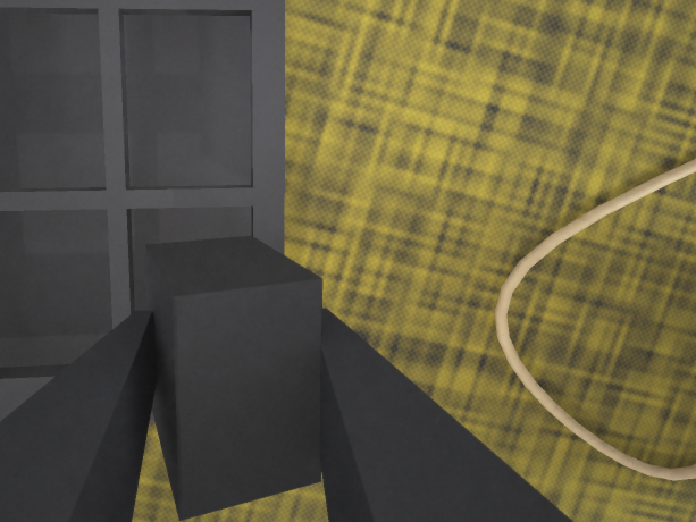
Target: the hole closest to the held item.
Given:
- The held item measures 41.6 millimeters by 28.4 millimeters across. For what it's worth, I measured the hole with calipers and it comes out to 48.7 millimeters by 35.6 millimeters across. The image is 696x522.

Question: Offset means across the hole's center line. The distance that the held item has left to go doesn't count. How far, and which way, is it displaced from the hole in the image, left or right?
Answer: 3.1 mm right

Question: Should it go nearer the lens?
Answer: Yes

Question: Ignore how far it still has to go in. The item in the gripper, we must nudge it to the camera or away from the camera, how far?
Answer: To the camera, 2.7 mm.

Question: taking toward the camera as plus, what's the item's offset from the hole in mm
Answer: -2.7 mm

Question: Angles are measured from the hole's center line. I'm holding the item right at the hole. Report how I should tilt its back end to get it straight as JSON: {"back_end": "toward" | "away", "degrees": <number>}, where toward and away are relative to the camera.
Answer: {"back_end": "away", "degrees": 3}

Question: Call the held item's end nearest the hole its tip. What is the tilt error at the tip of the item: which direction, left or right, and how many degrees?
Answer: Left, 14°
